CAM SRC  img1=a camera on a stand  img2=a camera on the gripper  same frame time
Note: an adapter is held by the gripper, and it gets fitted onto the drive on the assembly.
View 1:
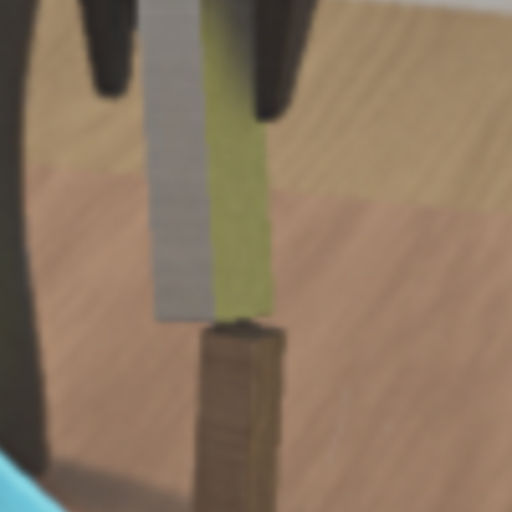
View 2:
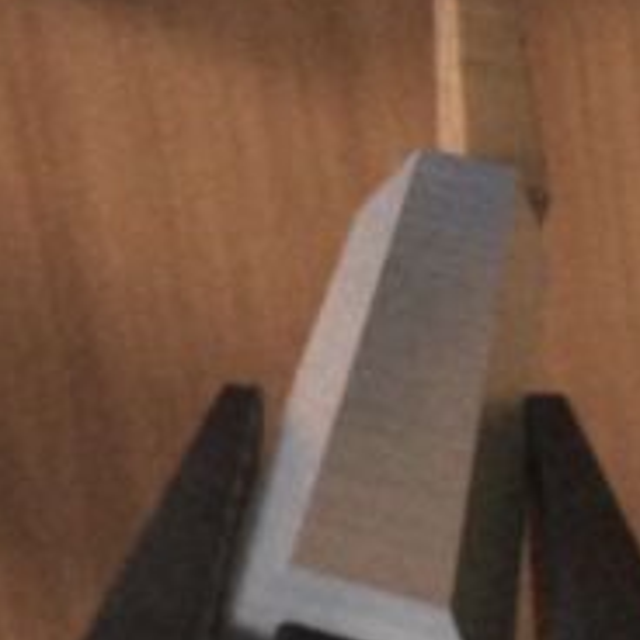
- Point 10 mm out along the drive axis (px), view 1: (248, 228)
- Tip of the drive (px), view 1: (243, 329)

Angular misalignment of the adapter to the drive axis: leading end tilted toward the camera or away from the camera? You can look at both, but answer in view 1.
Toward

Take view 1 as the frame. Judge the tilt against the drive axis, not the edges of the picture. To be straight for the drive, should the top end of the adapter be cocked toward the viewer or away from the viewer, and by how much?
Toward the viewer, 7°
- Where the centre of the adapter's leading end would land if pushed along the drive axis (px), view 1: (213, 326)
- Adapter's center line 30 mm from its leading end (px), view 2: (383, 539)

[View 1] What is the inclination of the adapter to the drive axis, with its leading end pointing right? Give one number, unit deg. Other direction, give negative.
6

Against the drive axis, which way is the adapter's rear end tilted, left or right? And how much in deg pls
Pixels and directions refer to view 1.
Left, 6 deg

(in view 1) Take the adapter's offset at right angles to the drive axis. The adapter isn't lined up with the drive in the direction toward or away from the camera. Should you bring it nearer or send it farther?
Nearer

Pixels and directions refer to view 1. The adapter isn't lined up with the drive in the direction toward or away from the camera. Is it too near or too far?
Too far
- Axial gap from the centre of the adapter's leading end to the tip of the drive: 1.1 mm
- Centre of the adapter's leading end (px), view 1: (214, 315)
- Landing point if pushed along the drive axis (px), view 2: (453, 224)
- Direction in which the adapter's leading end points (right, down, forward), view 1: [0.04, 0.96, 0.27]
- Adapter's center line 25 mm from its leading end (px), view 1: (200, 54)
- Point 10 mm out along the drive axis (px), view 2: (505, 313)

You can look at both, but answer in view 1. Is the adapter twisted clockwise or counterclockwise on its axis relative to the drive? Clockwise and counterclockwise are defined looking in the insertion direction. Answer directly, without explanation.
Counterclockwise
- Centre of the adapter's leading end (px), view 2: (453, 233)
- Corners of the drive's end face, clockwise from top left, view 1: (198, 330), (233, 317), (288, 329), (253, 342)
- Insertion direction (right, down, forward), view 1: [-0.07, 0.92, 0.39]
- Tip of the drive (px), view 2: (496, 222)
